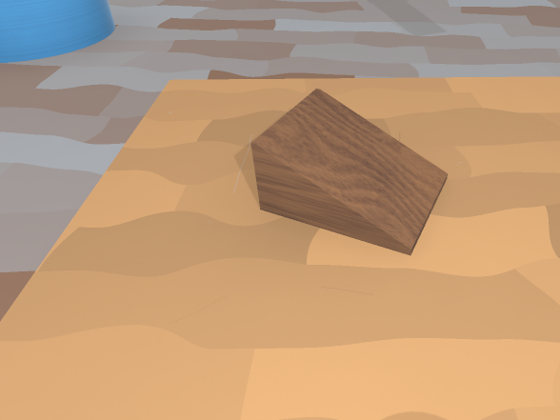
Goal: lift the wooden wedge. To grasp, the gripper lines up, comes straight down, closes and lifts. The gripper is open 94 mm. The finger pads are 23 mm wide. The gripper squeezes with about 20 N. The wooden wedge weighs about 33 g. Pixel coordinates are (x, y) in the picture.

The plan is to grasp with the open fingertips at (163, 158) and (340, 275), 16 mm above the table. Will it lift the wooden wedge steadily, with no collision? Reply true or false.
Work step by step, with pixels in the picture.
Way in: clear.
Between the pads: nothing. They close 4 mm to the side of it.
Answer: false
